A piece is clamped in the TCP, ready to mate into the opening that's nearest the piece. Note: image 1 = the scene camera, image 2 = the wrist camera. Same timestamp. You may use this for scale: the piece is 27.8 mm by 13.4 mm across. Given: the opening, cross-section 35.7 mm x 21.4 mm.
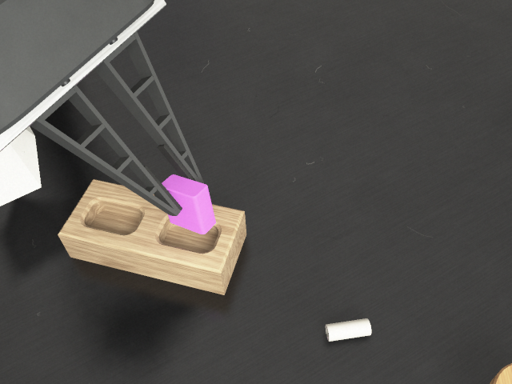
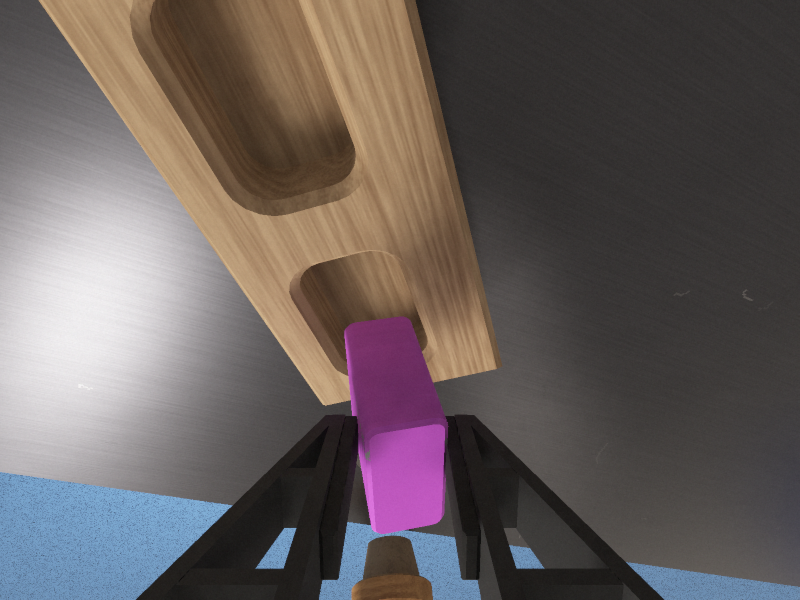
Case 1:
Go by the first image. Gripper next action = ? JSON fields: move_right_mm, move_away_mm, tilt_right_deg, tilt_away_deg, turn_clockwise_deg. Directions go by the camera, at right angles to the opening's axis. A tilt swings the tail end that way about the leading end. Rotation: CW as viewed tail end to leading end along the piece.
{"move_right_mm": -4.0, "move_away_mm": 1.2, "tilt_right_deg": 2, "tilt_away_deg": -14, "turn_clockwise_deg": -16}
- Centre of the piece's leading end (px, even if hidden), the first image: [192, 222]
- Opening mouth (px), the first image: [188, 232]
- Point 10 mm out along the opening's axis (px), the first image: [186, 223]
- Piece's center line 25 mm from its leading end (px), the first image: [184, 190]
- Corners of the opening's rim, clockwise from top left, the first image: [168, 213], [221, 225], [209, 252], [155, 240]
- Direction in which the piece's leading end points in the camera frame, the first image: [0.13, 0.78, 0.61]
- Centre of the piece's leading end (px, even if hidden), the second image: [380, 370]
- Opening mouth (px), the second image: [368, 322]
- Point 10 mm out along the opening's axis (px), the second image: [369, 358]
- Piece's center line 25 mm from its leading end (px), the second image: [404, 466]
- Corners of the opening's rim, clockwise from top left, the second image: [289, 277], [392, 251], [434, 359], [349, 378]
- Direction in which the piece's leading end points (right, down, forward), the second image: [-0.20, -0.55, 0.81]
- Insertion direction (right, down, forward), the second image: [-0.06, -0.72, 0.70]
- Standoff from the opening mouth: 11 mm
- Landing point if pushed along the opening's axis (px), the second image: [378, 332]
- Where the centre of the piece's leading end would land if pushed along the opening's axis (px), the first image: [195, 232]
